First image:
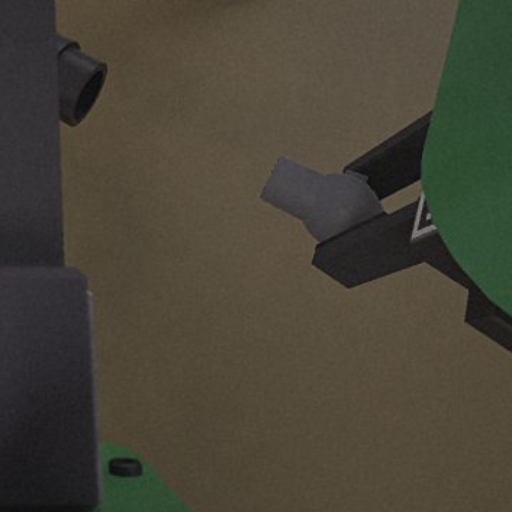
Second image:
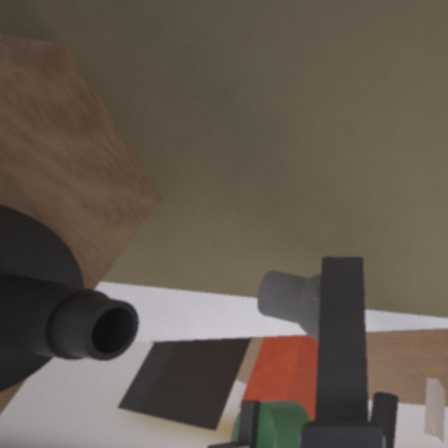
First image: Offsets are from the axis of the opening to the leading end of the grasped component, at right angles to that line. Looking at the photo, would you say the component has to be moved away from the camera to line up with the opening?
No

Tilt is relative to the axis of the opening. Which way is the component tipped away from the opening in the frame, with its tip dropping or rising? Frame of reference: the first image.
dropping

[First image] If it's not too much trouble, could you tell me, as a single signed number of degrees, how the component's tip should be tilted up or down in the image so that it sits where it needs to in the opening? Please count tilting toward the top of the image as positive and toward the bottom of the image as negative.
+2°

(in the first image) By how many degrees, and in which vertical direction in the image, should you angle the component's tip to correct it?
2° up

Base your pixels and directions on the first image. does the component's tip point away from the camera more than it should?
yes

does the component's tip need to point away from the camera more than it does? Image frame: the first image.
no

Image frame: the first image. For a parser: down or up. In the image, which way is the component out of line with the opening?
up
